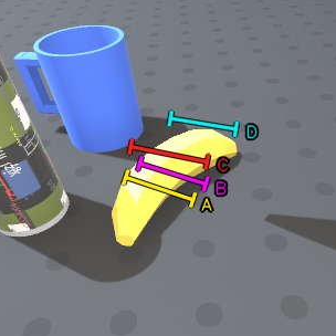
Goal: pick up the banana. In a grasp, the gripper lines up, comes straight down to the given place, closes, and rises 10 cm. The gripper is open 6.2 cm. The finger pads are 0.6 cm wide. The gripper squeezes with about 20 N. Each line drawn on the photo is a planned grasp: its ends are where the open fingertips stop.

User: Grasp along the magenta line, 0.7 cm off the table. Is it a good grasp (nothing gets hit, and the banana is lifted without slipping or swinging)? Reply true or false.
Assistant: true
